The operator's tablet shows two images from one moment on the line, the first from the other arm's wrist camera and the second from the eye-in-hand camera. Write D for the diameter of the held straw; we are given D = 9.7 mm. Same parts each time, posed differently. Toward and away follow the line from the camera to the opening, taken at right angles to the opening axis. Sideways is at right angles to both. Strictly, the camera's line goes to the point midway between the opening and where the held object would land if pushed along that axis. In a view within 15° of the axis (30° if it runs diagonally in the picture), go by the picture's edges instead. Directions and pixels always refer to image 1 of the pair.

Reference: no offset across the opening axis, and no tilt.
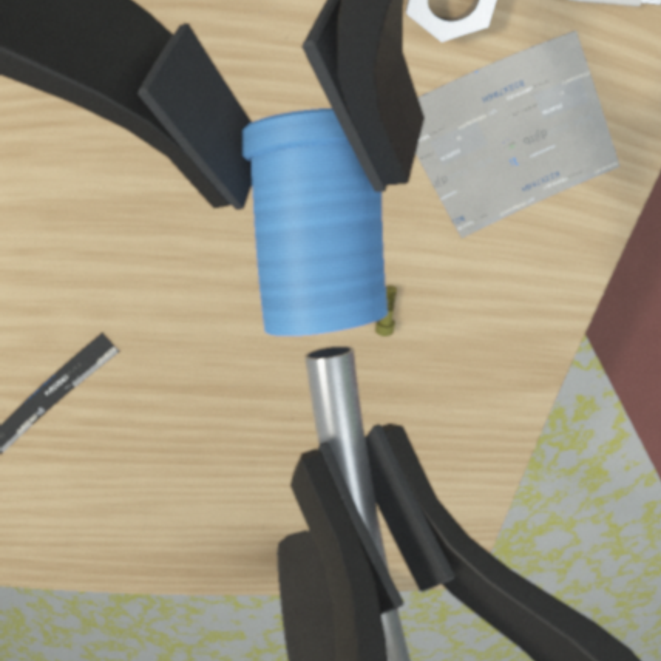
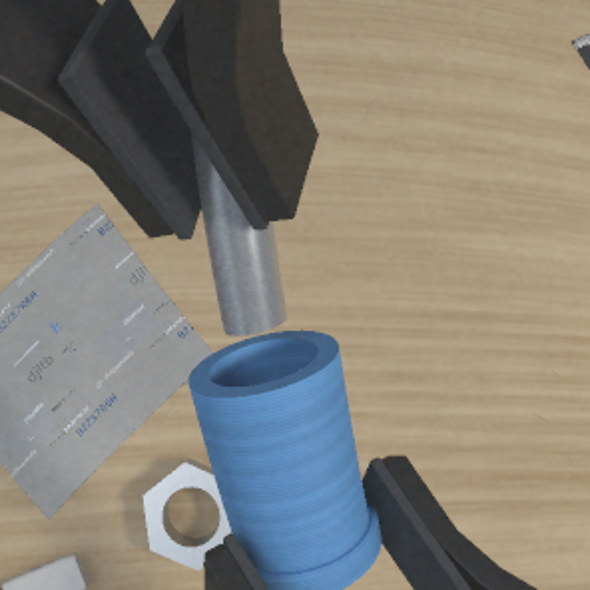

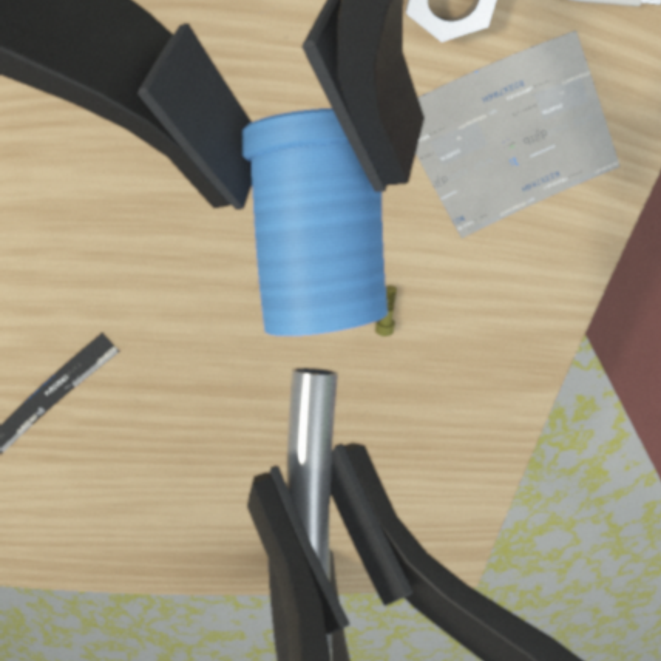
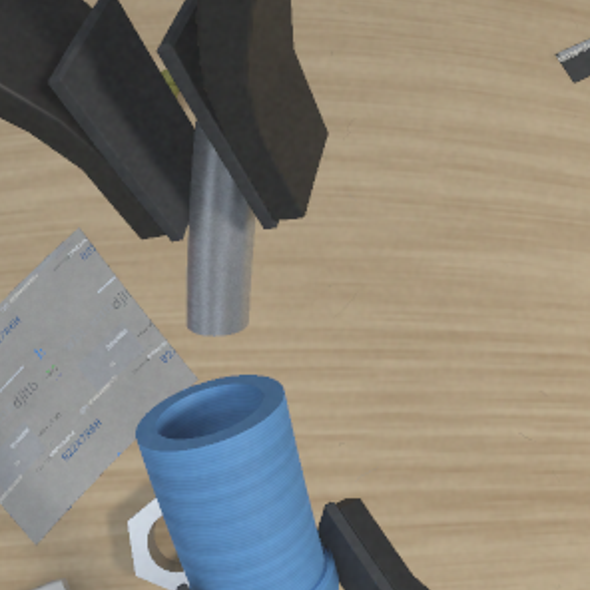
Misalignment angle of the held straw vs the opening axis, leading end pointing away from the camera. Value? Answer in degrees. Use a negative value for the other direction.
6
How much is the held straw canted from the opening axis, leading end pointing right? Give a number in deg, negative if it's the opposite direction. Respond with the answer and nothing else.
13
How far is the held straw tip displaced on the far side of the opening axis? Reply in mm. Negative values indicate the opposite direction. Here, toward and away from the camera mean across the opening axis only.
6.2
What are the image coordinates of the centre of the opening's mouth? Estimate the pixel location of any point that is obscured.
(325, 320)
